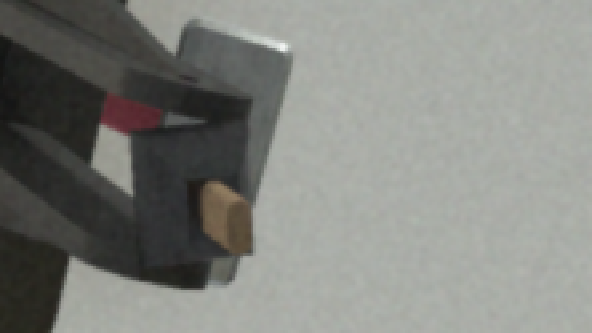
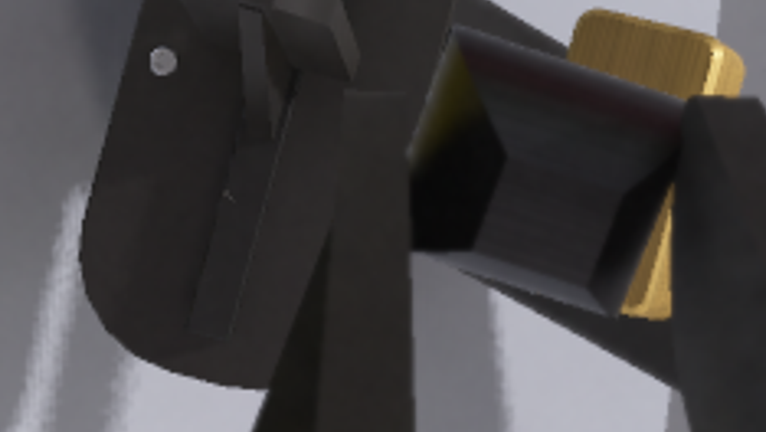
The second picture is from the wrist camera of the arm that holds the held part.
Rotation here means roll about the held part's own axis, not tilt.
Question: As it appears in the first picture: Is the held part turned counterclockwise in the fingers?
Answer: Yes
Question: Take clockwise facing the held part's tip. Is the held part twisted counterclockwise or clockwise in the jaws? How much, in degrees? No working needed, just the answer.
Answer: Counterclockwise, 18 degrees
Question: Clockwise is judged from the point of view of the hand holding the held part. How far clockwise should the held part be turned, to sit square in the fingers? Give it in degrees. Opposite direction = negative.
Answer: -18
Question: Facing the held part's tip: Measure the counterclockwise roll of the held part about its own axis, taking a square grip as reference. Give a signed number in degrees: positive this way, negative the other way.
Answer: 18
